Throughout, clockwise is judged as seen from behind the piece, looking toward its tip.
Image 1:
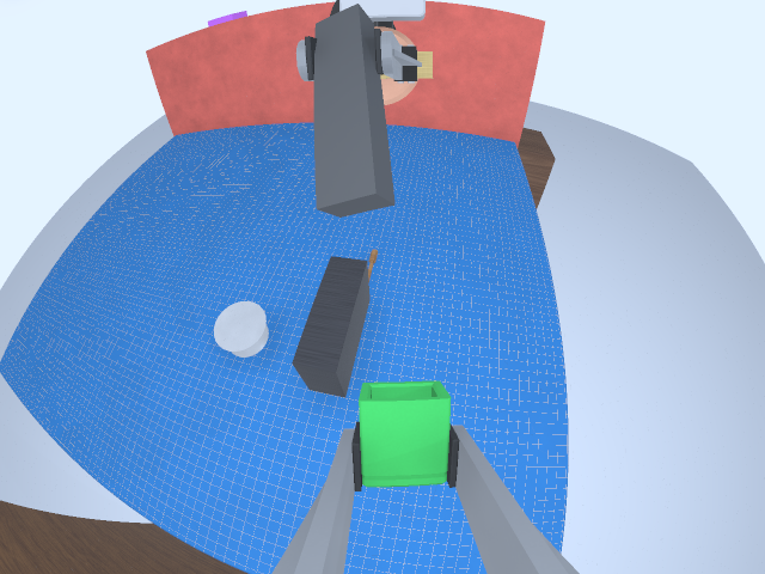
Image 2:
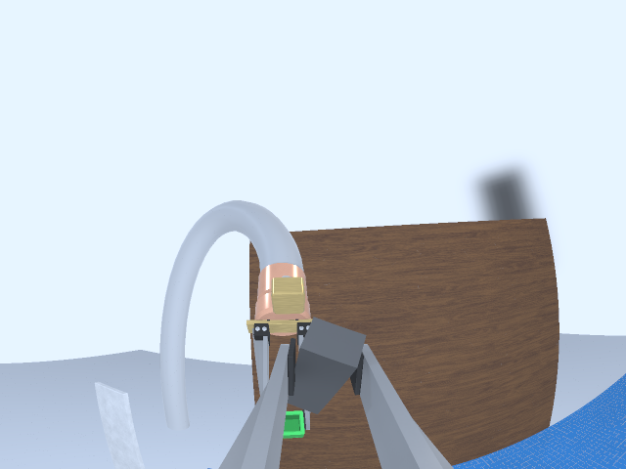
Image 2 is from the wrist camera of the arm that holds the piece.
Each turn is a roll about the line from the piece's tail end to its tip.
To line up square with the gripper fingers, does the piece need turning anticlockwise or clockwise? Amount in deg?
anticlockwise, 20 deg
